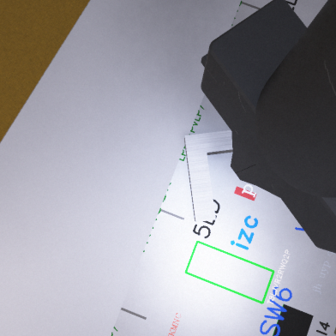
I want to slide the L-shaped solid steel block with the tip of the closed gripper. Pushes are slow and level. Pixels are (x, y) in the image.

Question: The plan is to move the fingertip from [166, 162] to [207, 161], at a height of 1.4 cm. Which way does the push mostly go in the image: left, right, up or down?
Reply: right

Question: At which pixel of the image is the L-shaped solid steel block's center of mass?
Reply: [215, 161]

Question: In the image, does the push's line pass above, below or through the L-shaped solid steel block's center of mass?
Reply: Through it

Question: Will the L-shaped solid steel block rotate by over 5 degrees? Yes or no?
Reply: No
